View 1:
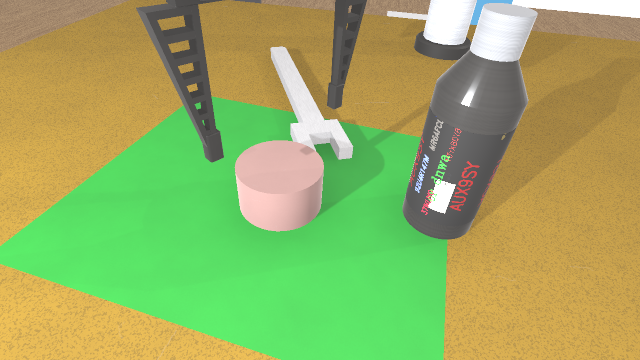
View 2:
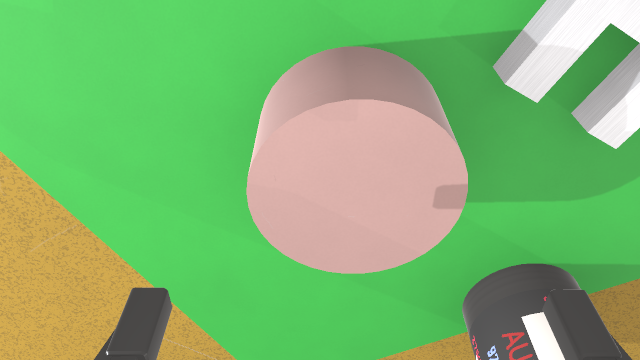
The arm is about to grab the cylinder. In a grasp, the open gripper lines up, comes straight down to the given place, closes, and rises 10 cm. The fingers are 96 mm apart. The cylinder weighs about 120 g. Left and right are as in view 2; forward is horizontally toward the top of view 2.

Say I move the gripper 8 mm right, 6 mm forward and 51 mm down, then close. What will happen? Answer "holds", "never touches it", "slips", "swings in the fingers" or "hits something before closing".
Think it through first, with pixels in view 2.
Open fingertips: (230, 166) and (517, 167)
Their height above the table: 22 mm
Way in: clear.
The fingers overlap it by 16 mm from their tips.
Width at the pads: 67 mm
Once gripped, the pads press on it head-on.
Weight: about 120 g
Center of mass: (353, 163), 1 mm horizontally from the middle of where it's gripped
The pads can hold that.
Answer: holds
